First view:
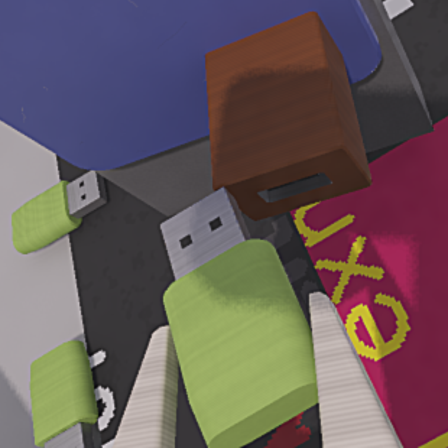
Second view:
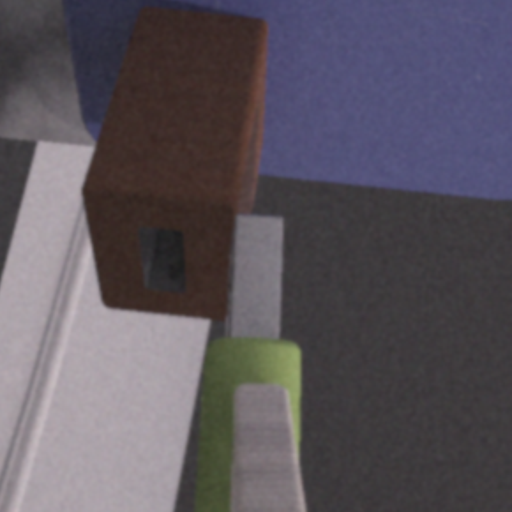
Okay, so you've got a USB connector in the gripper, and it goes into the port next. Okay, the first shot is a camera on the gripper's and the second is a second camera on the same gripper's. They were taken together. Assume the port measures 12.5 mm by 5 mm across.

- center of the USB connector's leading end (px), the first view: [197, 211]
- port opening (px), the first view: [294, 188]
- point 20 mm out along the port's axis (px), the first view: [312, 303]
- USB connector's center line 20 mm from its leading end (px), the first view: [235, 320]
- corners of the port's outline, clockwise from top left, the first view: [256, 192], [323, 171], [333, 183], [268, 203]
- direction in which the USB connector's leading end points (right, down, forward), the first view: [-0.35, -0.63, 0.70]
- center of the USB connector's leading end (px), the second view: [255, 234]
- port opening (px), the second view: [163, 261]
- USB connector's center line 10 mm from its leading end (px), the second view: [250, 334]
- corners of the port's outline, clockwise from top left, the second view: [137, 226], [183, 230], [186, 293], [145, 289]
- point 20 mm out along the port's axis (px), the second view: [124, 428]
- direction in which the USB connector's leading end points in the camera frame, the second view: [0.02, -0.90, 0.43]
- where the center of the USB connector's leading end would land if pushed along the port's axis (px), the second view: [260, 198]
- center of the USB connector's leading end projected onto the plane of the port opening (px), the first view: [196, 186]

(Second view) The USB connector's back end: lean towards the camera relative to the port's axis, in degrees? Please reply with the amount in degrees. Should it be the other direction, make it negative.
-17

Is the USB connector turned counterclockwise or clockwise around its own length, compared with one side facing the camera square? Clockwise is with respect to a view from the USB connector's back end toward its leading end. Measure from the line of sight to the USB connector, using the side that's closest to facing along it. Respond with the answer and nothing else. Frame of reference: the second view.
clockwise

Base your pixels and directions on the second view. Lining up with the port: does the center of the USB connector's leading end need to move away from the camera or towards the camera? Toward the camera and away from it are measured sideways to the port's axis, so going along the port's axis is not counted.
away

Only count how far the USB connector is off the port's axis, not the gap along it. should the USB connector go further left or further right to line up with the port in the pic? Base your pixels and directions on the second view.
further left

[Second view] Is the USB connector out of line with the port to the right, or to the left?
right

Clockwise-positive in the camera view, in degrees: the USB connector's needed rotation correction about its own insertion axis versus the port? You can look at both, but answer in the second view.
-4°

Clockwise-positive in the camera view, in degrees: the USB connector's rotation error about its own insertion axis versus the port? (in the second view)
4°

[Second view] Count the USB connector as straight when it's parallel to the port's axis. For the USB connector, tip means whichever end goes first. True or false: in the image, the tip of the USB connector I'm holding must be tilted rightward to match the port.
True

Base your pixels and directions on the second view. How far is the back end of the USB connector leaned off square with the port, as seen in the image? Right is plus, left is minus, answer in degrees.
7°

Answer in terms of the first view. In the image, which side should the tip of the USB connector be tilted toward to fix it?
Right

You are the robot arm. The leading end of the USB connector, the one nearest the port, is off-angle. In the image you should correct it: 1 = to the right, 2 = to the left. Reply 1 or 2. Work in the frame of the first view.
1
